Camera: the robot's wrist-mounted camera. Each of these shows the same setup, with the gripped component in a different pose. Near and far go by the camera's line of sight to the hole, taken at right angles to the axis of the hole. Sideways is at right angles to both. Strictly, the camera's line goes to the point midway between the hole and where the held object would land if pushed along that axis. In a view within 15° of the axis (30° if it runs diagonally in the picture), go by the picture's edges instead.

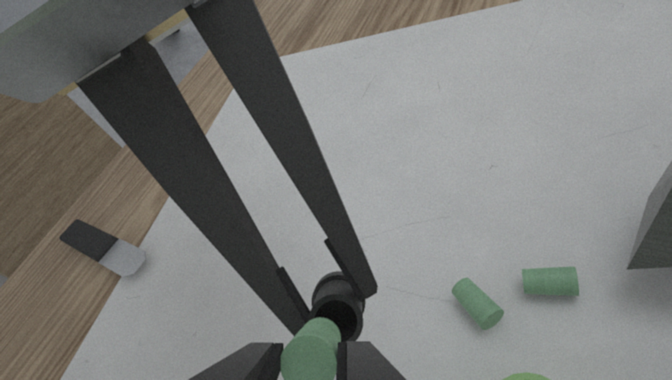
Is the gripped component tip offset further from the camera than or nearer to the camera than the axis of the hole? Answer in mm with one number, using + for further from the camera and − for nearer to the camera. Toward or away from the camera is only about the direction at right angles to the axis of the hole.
+3.2
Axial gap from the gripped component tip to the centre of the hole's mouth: 7.5 mm

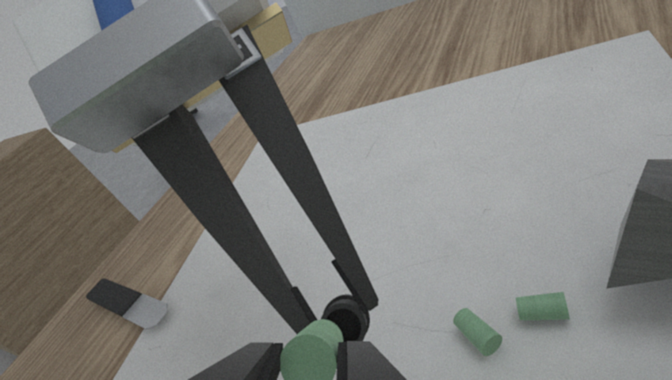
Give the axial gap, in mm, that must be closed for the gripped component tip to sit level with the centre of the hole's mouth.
Hard to tell from nearly end-on: probably 20 to 36 mm. A look from the side would help.

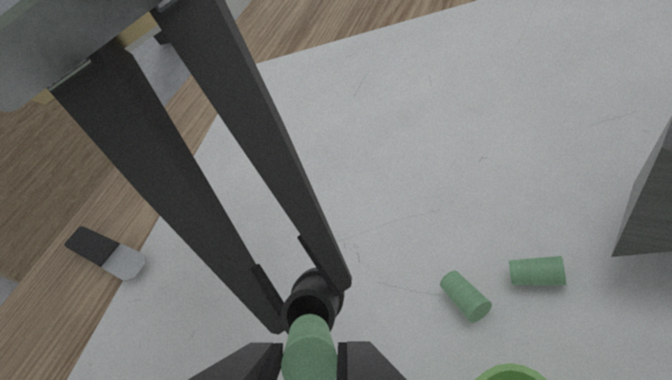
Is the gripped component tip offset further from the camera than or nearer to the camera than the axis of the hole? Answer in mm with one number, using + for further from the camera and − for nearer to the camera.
+1.9
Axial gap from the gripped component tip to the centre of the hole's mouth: 8.2 mm
